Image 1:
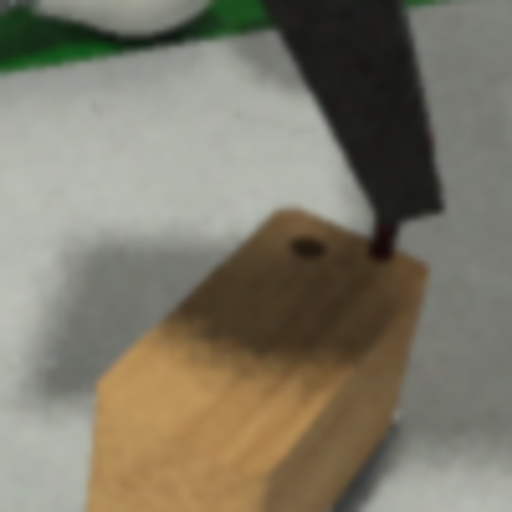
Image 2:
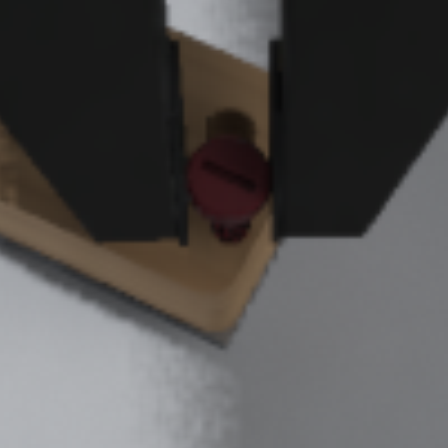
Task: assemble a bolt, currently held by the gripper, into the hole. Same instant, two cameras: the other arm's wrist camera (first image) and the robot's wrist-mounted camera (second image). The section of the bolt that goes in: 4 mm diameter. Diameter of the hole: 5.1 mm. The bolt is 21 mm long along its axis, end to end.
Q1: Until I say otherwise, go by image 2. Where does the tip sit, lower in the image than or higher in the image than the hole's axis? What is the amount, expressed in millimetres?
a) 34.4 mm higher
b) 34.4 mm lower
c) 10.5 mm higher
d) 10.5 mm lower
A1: d

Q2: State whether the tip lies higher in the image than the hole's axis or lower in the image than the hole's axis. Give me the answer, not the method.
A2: Lower
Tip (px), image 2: (230, 227)

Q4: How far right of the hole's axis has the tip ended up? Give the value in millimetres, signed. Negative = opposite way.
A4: +0.1
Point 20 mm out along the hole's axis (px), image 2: (227, 69)
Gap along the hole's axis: 0.2 mm
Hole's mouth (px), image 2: (229, 132)
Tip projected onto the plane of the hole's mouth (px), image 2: (230, 227)
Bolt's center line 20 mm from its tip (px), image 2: (228, 178)
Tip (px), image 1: (380, 254)
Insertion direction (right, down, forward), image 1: [-0.11, 0.83, 0.55]
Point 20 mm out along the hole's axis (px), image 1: (330, 130)

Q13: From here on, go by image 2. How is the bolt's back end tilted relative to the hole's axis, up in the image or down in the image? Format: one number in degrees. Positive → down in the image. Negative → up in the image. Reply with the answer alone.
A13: 0
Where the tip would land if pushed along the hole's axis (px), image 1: (380, 255)
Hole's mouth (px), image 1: (308, 246)
